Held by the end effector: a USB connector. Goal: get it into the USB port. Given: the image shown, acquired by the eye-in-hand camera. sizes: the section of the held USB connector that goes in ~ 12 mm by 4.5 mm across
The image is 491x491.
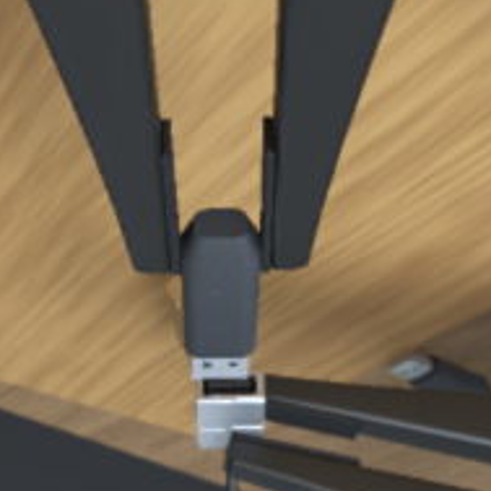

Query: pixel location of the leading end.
(219, 369)

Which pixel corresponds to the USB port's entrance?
(229, 385)

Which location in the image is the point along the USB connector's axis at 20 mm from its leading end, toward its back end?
(220, 316)

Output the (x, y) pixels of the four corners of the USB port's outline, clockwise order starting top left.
(202, 377), (256, 375), (257, 394), (202, 395)

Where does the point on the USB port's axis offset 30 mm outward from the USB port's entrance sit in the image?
(227, 310)

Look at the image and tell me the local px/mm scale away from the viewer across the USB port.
3.9

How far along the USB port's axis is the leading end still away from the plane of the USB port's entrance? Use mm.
11.7 mm

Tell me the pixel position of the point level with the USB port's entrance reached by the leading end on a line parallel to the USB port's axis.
(220, 396)

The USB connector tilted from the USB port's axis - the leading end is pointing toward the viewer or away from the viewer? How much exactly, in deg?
1° toward

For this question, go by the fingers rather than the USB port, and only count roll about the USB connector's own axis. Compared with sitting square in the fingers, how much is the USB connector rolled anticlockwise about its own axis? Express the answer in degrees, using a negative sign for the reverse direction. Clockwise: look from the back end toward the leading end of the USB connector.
0

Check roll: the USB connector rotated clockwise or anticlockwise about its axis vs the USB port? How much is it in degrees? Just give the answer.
0°

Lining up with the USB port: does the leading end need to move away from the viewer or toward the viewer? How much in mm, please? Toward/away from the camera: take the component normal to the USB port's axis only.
2.8 mm away

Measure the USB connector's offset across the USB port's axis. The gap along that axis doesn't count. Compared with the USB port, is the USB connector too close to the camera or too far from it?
Too close

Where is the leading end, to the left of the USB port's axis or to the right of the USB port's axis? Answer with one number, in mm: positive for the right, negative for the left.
-2.0
